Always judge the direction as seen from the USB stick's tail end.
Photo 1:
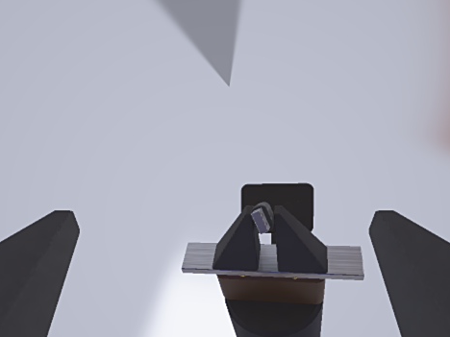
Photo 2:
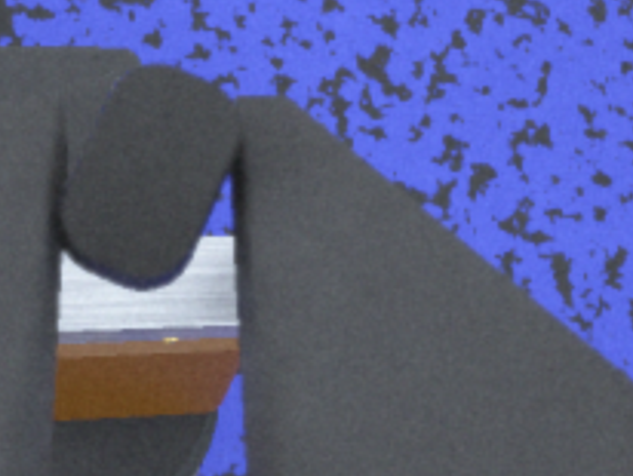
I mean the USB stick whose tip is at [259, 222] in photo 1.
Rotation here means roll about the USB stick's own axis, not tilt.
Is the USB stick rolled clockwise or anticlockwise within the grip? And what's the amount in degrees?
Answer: 24° clockwise
